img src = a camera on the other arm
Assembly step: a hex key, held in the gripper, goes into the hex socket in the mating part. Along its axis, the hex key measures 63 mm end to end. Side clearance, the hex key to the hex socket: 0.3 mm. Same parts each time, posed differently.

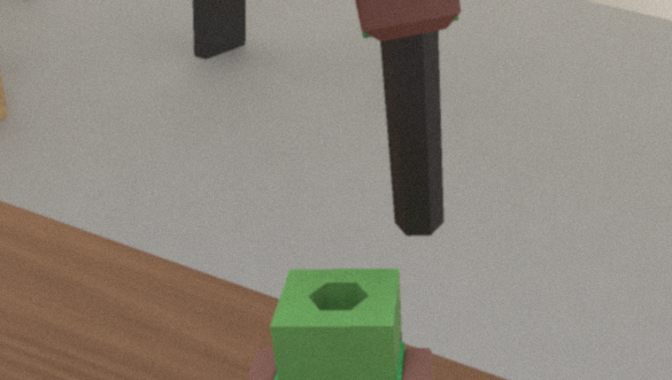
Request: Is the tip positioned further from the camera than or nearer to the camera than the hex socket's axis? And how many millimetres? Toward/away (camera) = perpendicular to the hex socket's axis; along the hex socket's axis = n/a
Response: further, 17.7 mm
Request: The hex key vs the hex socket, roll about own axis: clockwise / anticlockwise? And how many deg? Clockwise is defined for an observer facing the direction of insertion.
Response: 0°
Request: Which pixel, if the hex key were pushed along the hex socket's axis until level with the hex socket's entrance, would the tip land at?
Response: (419, 237)

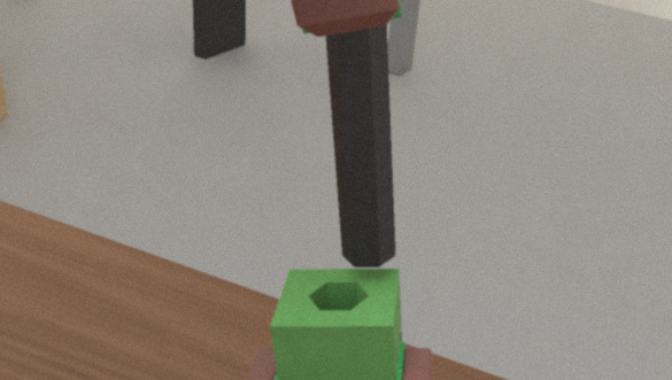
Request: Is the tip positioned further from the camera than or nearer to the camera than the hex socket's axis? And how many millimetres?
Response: further, 5.8 mm
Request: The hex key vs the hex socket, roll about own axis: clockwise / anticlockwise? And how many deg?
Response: 0°
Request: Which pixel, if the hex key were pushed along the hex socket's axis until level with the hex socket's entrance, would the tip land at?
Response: (370, 274)
